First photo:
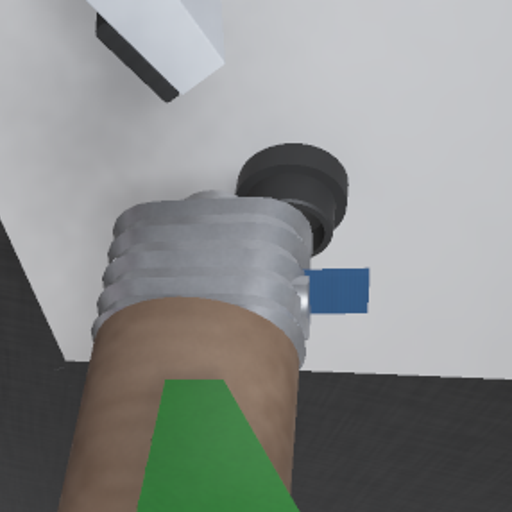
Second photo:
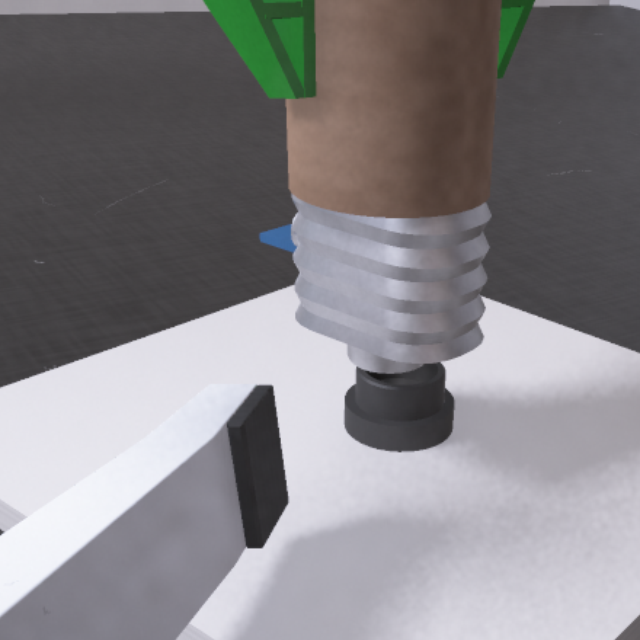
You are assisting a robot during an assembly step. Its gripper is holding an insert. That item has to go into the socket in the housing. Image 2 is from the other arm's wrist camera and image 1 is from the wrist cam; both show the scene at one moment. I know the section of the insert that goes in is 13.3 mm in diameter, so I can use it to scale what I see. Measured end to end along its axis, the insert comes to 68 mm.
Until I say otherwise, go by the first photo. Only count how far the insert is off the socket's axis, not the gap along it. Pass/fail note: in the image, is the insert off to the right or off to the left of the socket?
Off to the left

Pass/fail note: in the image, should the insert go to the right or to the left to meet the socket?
To the right

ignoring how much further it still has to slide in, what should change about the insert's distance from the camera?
make it farther

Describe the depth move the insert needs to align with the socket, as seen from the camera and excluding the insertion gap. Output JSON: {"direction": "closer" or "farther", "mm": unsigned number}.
{"direction": "farther", "mm": 13.5}

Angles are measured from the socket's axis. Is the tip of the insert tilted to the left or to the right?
The tip is tilted to the left.
